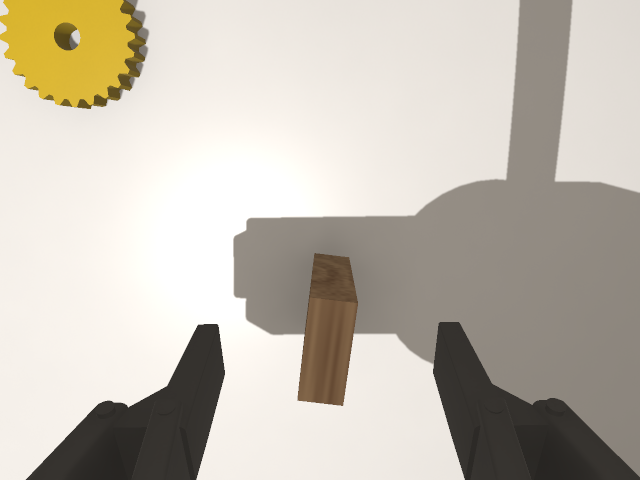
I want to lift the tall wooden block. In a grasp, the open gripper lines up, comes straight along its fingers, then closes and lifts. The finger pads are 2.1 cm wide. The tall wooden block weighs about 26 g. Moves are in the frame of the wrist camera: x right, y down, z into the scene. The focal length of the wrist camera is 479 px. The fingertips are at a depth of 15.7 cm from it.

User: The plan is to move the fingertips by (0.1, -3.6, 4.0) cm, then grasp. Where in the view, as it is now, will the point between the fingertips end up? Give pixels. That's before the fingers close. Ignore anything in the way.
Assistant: (330, 238)

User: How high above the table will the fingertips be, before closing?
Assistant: 3.0 cm

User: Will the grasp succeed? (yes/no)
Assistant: yes
